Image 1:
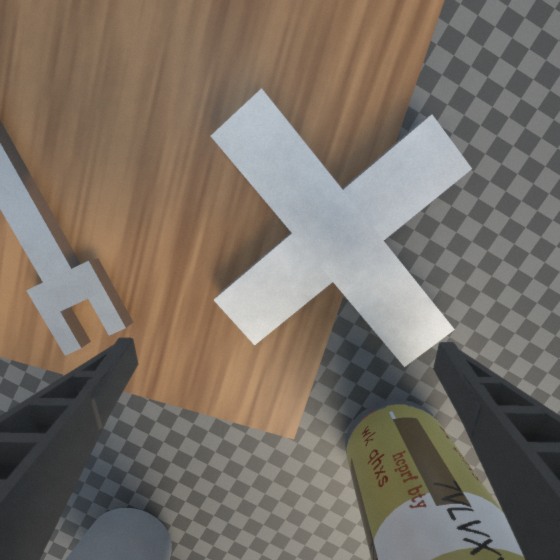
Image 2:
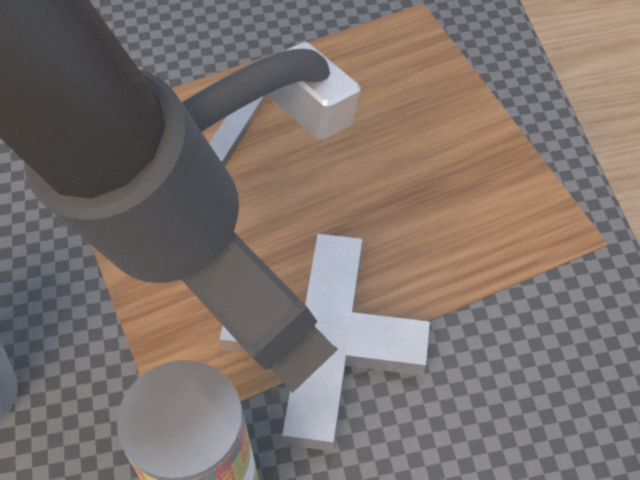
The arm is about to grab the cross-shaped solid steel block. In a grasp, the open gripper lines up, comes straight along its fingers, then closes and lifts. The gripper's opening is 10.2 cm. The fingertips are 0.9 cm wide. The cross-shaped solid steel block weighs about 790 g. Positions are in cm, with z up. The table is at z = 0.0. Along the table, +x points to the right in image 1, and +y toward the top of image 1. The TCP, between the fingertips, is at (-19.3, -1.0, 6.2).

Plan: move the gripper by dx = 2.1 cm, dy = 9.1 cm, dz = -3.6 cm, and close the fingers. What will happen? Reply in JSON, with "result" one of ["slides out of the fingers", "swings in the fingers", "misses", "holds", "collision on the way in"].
{"result": "misses"}

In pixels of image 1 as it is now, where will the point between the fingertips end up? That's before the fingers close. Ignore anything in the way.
(340, 97)

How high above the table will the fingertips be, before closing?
2.6 cm
